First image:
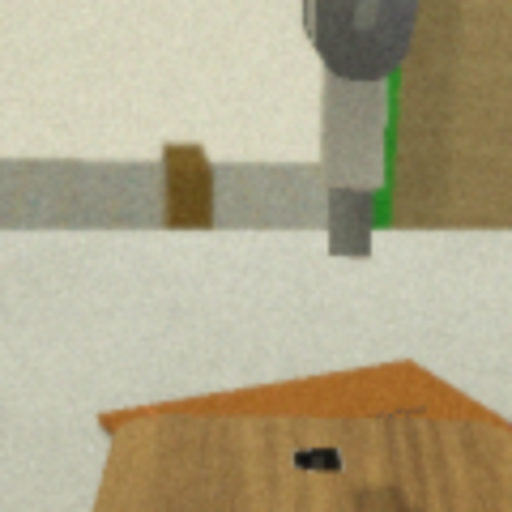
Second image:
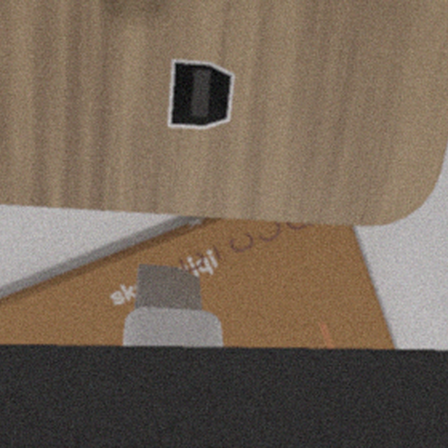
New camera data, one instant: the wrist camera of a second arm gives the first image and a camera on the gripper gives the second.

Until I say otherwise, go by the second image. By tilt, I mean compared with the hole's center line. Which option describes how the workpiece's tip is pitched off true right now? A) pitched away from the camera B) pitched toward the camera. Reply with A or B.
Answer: B

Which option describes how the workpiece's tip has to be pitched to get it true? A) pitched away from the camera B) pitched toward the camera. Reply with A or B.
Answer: A

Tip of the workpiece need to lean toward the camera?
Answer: No

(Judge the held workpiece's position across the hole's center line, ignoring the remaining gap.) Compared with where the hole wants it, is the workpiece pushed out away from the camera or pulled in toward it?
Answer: Pushed out

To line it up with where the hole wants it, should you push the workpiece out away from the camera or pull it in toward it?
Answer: Pull in

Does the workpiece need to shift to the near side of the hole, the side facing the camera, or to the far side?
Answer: near

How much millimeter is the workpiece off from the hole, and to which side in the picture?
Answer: 5.9 mm to the left

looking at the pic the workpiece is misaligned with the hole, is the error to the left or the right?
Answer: to the left
